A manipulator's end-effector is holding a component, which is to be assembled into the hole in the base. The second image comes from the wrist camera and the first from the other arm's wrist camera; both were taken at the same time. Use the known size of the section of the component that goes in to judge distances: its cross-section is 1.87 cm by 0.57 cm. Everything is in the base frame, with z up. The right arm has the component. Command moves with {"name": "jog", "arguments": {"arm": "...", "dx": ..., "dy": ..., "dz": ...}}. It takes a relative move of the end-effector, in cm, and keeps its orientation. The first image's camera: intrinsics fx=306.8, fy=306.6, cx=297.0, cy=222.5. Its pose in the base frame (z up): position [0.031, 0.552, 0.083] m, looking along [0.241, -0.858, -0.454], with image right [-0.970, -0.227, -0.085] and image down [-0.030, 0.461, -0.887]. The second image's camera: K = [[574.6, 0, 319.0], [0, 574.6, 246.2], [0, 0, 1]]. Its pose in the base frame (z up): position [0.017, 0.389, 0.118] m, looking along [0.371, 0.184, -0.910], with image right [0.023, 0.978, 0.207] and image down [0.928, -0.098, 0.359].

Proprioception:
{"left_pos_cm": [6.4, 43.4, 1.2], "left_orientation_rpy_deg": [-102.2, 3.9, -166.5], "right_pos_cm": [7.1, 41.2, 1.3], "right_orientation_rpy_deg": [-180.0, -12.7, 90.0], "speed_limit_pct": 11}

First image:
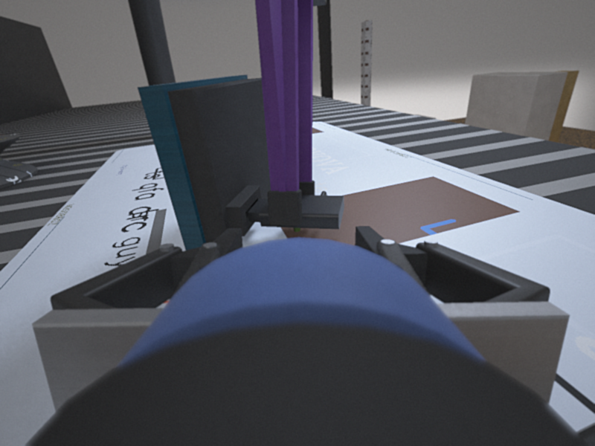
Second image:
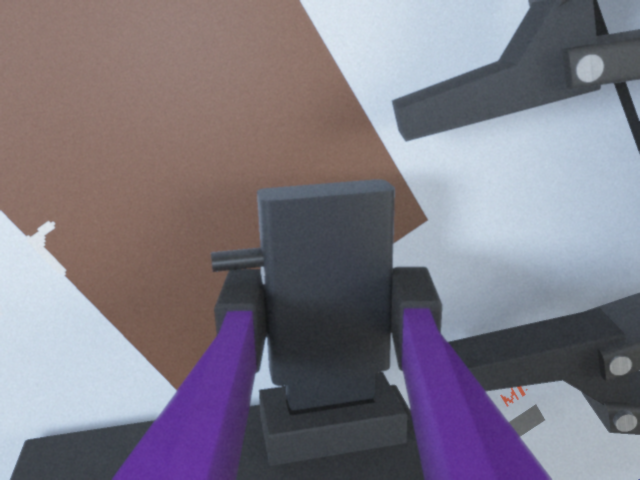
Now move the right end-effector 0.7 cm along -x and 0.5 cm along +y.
{"name": "jog", "arguments": {"arm": "right", "dx": -0.7, "dy": 0.5, "dz": 0.0}}
